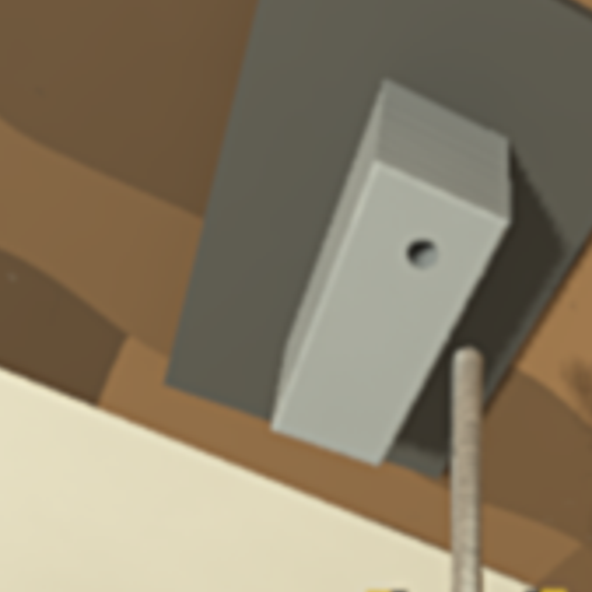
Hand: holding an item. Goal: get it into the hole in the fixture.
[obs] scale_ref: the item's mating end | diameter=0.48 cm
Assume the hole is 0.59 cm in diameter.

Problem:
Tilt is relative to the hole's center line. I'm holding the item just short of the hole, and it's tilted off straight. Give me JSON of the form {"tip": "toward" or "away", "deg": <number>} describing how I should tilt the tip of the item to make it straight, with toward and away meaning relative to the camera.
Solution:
{"tip": "away", "deg": 3}
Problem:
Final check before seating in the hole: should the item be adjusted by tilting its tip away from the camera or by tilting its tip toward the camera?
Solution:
It should be adjusted by tilting its tip 3° away from the camera.
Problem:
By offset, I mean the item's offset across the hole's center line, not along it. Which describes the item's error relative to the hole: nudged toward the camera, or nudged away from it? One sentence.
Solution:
It's nudged away from the camera.
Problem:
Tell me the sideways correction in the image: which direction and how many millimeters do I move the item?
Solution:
Left, 8.8 mm
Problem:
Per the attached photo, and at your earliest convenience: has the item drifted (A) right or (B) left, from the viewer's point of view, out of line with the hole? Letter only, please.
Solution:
A
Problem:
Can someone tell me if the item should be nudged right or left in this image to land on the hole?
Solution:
It should be nudged left.
